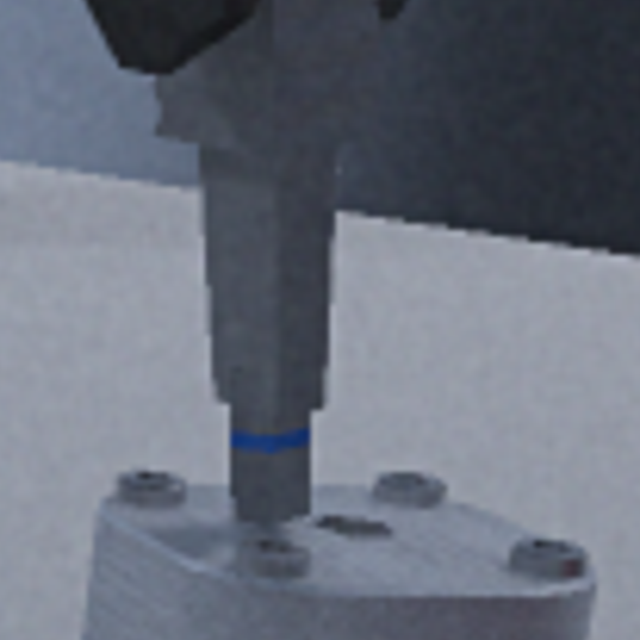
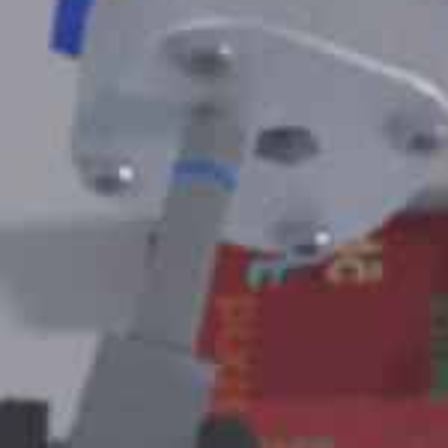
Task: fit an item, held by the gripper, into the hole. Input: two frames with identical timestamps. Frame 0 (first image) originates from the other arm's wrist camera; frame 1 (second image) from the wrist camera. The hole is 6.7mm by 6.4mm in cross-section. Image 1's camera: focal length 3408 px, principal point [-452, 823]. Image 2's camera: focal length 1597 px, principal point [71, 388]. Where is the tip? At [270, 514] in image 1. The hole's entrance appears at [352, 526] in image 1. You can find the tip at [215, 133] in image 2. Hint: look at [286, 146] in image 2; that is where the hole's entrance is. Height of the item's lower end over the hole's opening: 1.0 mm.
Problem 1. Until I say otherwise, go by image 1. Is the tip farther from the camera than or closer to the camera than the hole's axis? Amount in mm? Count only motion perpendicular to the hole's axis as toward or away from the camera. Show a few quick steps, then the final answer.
Image 1: tip at [270, 514], hole at [352, 526]
Image 2: tip at [215, 133], hole at [286, 146]
Let g be the gap along the axis, d the offset away from image 1's camera, and s the offset to the right in image 1
s ≈ -6.0 mm
In image 1 it looks 0.2 mm out along the axis: 0.98 g + 0.22 d = 0.2
In image 2 it looks -6.4 mm across the axis (right is positive): 0.83 d + 0.56 s = -6.4
Solving: g = 1.0 mm, d = -3.7 mm
Answer: closer, 3.7 mm
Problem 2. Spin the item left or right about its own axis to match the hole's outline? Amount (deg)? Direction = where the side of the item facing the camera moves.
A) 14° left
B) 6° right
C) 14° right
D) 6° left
A
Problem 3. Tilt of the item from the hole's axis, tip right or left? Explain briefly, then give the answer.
Tip at [270, 514]
30 mm back along its center line: [266, 105]
If it were straight, that would be at [326, 102]
The difference has a component of 58.1 px left
At about 14.42 px/mm, that's 58.1 / 14.42 = 4.0 mm
Its back end leans asin(4.0 / 30) = 8° that way, so its tip points right
Answer: right
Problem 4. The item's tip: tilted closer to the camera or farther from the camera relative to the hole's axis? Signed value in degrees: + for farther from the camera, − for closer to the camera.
5
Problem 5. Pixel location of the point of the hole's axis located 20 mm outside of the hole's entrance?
[391, 258]
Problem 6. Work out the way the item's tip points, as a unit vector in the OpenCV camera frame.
[0.09, 0.93, 0.36]
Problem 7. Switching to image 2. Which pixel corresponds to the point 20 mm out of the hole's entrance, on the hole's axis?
[275, 332]
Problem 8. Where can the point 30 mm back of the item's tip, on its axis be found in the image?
[139, 408]
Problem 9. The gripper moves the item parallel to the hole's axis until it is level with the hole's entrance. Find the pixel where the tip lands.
[216, 124]
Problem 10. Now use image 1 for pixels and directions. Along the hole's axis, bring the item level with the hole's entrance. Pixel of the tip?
[268, 527]
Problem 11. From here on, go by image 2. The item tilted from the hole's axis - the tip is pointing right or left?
right
